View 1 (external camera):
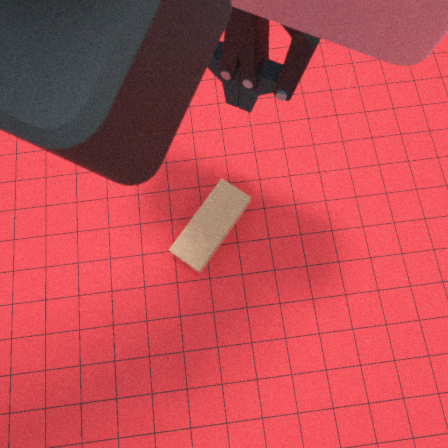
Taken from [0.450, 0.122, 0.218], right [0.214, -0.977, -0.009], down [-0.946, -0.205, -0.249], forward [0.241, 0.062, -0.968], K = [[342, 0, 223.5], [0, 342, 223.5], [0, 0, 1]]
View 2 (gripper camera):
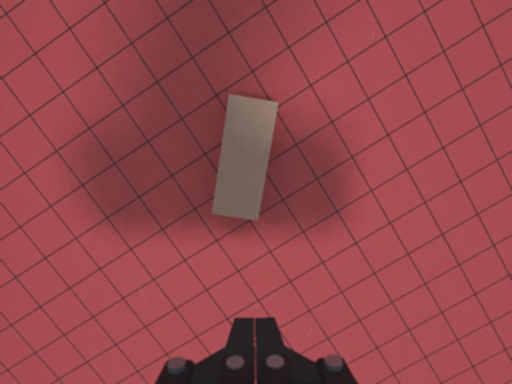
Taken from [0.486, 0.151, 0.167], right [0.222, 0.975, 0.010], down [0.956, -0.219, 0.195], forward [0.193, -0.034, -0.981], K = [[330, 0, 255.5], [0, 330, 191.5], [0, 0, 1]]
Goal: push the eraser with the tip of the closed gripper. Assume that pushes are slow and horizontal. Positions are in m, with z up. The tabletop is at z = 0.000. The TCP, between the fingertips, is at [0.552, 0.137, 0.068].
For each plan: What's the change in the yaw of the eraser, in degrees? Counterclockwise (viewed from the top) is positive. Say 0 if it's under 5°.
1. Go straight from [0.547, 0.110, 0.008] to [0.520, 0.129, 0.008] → 0
